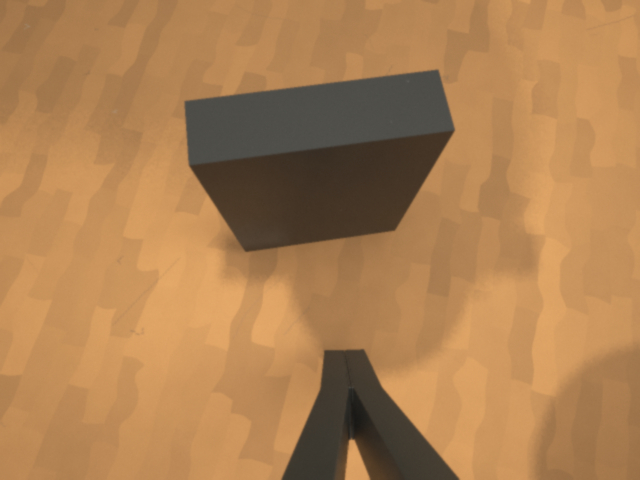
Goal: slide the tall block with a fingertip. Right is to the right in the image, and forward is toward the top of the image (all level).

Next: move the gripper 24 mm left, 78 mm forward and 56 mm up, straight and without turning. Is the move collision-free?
No.
